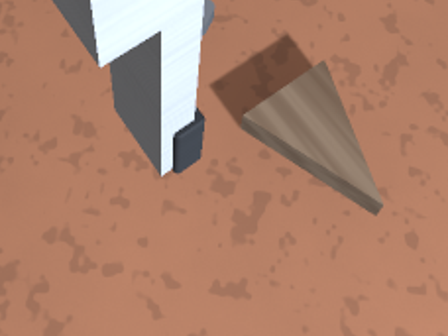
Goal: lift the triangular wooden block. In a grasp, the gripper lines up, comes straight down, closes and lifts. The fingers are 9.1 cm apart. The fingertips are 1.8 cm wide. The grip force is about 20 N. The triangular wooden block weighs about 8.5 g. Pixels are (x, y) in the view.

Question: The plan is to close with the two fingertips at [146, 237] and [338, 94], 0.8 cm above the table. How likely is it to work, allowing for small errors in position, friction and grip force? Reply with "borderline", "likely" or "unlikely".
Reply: borderline
